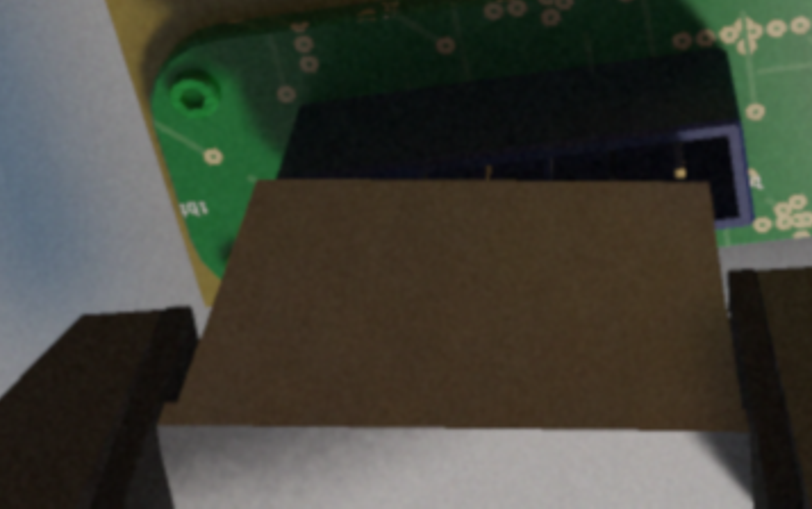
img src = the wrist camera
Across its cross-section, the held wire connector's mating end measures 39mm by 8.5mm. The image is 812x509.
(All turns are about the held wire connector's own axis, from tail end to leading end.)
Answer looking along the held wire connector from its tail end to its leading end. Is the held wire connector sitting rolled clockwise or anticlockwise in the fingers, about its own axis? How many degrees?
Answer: 5° clockwise
